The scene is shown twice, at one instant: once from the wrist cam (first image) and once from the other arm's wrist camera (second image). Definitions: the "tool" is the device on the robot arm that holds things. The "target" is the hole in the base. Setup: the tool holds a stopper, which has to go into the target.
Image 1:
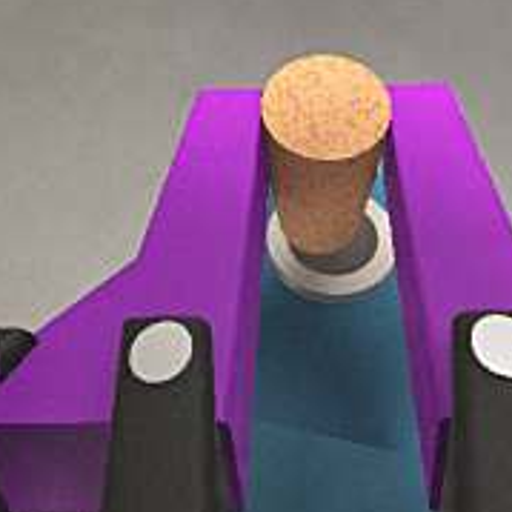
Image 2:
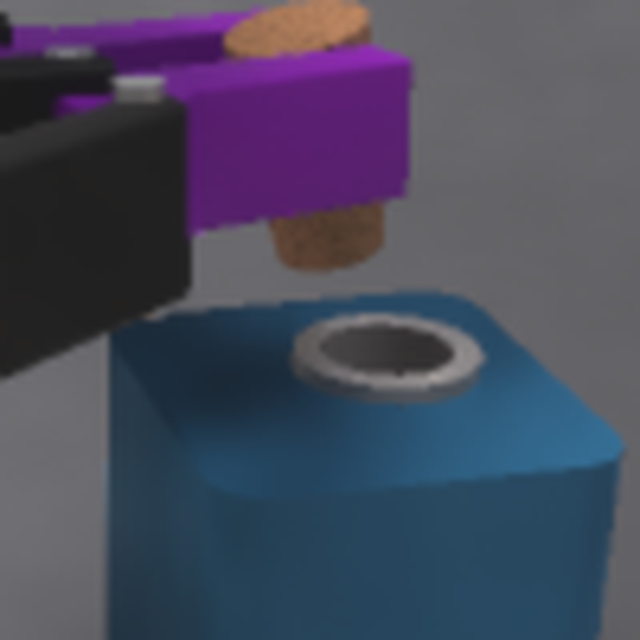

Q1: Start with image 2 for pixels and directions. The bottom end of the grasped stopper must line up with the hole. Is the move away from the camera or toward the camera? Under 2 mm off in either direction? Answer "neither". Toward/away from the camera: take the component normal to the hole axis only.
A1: neither

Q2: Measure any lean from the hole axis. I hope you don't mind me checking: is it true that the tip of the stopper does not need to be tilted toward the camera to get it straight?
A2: No

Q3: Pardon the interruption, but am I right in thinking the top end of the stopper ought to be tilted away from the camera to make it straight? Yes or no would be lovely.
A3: Yes
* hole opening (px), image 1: [332, 235]
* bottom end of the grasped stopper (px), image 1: [319, 213]
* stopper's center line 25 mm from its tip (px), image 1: [326, 104]
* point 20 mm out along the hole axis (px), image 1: [340, 141]
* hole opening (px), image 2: [387, 349]
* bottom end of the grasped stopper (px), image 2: [331, 246]
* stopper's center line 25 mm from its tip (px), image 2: [295, 29]
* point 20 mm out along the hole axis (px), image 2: [399, 177]
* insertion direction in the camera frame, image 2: [-0.01, 0.89, 0.45]
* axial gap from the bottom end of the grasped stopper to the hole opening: 12 mm
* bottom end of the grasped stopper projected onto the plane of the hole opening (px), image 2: [325, 349]
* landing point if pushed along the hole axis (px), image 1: [315, 269]
